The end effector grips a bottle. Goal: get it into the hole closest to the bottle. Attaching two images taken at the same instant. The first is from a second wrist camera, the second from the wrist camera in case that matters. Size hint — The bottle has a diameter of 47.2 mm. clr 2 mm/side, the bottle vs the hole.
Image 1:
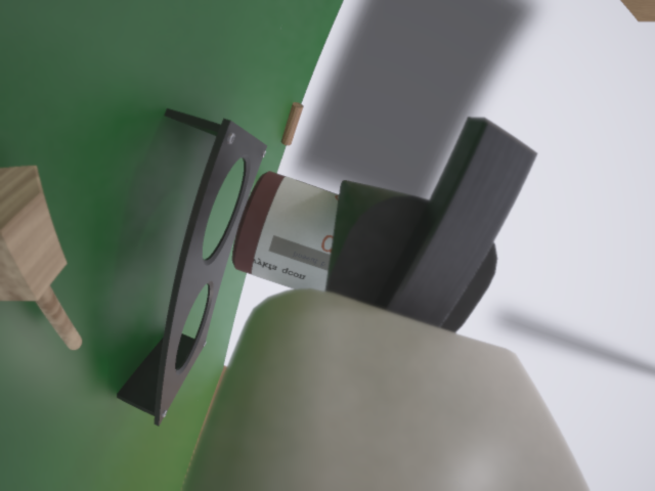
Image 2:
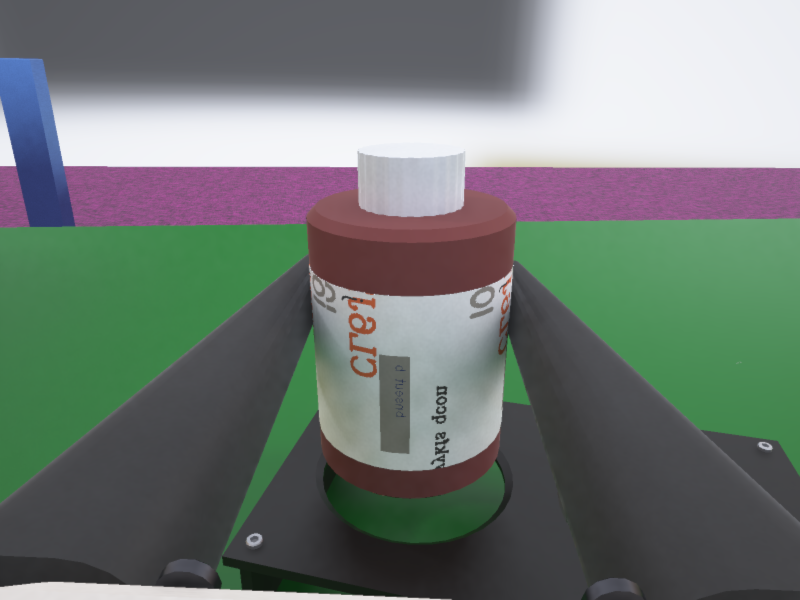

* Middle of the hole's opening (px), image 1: (227, 210)
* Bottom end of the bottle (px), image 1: (249, 218)
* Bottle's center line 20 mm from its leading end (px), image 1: (290, 233)
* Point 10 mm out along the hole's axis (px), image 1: (247, 217)
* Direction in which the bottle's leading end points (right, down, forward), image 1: [-0.94, -0.32, -0.12]
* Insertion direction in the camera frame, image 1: [-0.93, -0.35, -0.13]
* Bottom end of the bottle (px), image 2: (410, 442)
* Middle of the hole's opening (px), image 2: (414, 469)
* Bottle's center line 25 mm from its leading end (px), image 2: (410, 360)
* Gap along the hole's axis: 11.8 mm
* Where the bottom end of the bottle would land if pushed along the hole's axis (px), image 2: (408, 478)
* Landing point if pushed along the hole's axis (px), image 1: (225, 210)
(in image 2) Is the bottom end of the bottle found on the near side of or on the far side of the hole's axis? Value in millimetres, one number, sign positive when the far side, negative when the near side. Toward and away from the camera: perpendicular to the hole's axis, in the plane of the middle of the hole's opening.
-3.9
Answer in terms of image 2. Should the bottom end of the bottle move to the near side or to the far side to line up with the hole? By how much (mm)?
3.9 mm to the far side
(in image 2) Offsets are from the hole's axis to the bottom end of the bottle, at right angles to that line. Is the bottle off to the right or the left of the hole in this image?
The left
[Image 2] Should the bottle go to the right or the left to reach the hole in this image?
The right
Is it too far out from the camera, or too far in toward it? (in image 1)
Too far in toward the camera, 4.1 mm.
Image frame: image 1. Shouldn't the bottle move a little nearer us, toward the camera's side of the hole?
No
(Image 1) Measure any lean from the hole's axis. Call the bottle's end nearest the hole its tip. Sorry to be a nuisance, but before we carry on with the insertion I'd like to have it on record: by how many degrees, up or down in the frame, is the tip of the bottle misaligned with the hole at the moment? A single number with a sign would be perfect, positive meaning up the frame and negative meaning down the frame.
-2°
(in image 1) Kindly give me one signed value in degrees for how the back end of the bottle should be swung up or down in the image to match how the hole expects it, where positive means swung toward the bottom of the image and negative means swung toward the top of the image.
+2°
